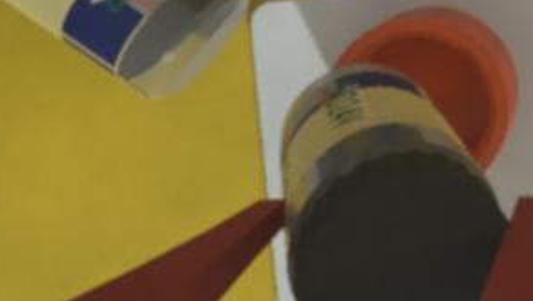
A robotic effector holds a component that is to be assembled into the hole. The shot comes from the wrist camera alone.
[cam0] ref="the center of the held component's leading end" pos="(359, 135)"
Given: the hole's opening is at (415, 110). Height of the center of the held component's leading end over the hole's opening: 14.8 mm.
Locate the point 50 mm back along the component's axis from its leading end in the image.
(384, 203)
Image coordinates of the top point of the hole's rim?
(415, 37)
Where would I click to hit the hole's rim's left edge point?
(342, 110)
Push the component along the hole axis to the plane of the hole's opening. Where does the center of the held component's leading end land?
(375, 119)
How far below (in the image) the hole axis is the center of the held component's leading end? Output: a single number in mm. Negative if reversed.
2.5
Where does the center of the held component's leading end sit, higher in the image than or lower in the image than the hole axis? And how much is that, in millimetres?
lower, 2.5 mm
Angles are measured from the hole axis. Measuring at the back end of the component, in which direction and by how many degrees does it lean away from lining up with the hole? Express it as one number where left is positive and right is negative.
-22°
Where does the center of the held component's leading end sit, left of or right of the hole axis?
left
